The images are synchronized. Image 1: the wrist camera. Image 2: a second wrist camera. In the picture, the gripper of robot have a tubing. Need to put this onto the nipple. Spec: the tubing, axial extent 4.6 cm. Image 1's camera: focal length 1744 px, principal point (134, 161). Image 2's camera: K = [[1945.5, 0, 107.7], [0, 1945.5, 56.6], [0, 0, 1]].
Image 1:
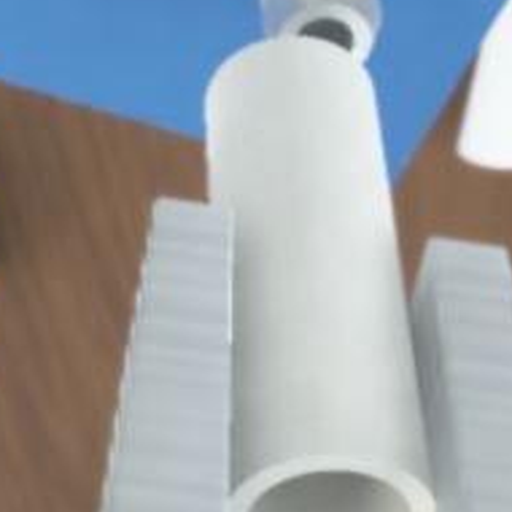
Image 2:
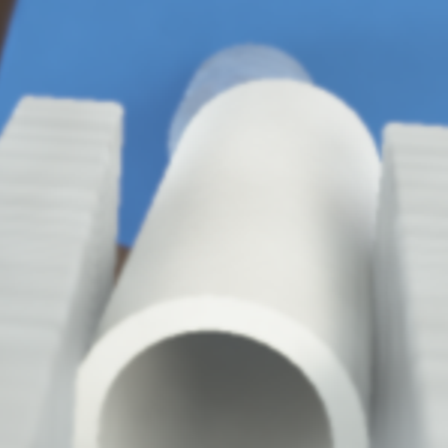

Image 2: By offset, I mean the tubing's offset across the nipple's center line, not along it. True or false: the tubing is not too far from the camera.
True

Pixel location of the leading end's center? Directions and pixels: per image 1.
(289, 101)

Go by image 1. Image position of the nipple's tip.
(324, 42)

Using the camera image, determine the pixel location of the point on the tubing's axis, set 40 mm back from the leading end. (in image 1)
(322, 452)

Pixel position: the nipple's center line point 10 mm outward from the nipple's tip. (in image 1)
(332, 111)

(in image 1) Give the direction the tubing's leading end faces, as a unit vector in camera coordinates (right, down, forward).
[0.01, -0.66, 0.75]

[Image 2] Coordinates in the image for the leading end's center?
(277, 179)

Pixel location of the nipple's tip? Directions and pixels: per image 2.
(236, 157)

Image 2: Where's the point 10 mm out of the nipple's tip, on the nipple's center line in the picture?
(223, 195)

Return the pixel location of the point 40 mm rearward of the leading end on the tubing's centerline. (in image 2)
(225, 392)

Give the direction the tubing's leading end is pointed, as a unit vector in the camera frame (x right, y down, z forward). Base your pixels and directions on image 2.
[0.15, -0.21, 0.97]

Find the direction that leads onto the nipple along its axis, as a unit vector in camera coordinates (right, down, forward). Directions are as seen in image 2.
[0.15, -0.21, 0.97]

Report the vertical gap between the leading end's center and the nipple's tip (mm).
8.0 mm

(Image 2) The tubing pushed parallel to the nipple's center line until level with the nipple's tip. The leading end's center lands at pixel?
(284, 149)

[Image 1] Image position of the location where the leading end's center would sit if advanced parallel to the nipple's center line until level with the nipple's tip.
(284, 46)
